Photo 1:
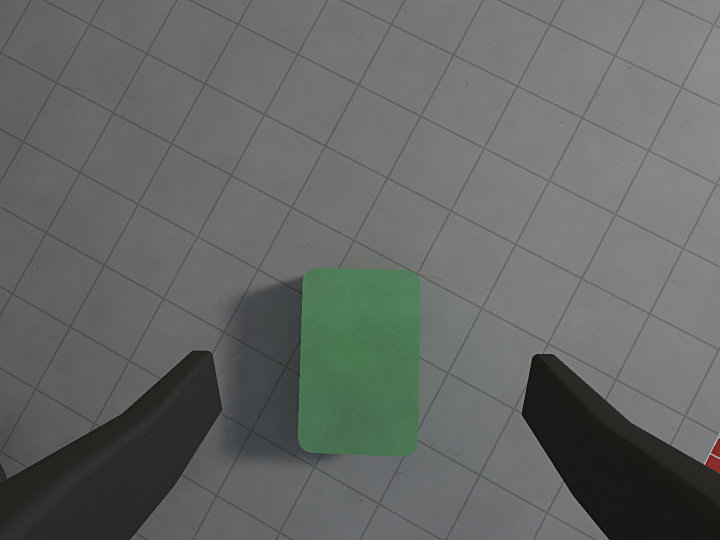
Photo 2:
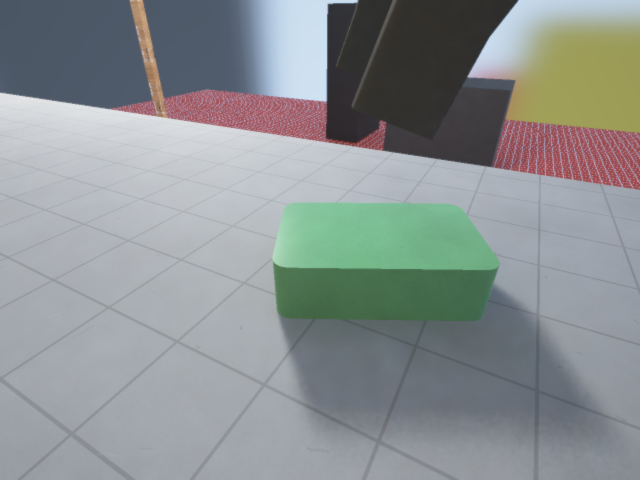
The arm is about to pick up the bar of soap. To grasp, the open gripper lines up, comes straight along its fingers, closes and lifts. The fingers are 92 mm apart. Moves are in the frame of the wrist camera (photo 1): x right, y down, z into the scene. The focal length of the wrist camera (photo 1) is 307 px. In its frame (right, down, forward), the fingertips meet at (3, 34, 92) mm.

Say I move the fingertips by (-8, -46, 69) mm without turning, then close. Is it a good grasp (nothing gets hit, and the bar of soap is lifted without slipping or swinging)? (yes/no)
no

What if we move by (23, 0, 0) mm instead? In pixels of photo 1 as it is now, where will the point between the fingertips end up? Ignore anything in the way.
(445, 384)

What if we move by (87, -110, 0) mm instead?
(660, 16)

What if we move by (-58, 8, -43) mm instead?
(5, 538)

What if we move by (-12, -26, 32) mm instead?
(337, 291)

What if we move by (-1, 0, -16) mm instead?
(368, 408)

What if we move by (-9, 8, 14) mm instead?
(341, 392)

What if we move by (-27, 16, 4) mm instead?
(283, 431)
